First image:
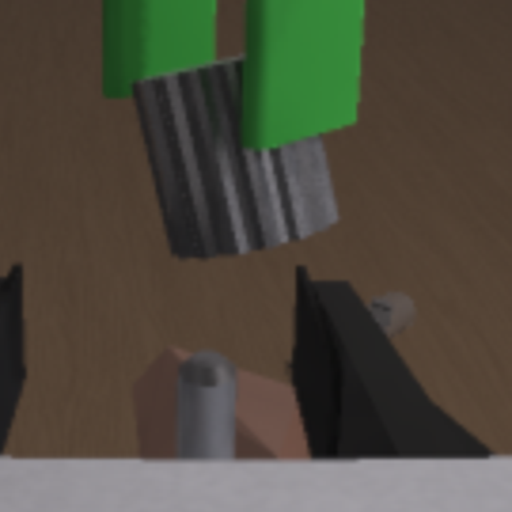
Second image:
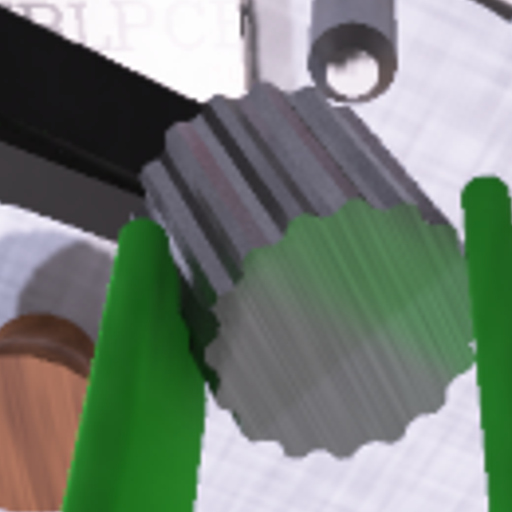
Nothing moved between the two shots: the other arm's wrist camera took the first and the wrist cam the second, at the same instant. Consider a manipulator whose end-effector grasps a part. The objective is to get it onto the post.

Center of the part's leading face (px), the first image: [254, 234]
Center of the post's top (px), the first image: [207, 359]
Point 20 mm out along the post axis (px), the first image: [212, 205]
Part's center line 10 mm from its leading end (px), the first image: [234, 145]
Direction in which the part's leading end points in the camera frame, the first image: [0.22, 0.95, 0.21]
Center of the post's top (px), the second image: [352, 72]
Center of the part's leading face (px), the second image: [261, 205]
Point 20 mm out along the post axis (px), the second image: [348, 200]
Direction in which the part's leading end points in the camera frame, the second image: [-0.33, -0.51, 0.79]
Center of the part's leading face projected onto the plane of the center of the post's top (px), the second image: [274, 87]
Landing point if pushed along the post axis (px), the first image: [247, 379]
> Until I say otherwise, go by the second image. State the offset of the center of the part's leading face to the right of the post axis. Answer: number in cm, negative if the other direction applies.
-0.61
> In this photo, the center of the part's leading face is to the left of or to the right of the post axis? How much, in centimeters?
0.61 cm left
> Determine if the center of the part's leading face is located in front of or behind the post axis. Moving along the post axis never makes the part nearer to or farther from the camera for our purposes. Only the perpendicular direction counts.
Behind
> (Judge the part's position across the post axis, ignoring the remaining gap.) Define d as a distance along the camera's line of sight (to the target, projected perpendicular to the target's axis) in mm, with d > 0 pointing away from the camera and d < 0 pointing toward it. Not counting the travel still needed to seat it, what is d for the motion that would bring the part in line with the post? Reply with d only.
-1.8
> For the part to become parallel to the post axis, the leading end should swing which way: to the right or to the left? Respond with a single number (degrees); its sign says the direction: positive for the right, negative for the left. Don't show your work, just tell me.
20
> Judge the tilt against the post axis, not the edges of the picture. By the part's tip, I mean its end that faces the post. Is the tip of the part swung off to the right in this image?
No.
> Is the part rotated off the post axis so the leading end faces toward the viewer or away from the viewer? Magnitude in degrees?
6° away
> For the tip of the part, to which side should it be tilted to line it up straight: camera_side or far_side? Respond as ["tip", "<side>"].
["tip", "camera_side"]
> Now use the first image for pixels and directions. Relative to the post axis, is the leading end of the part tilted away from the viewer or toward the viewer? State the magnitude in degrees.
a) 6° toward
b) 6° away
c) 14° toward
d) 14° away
c
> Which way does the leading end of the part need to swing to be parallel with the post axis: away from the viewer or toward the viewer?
Away
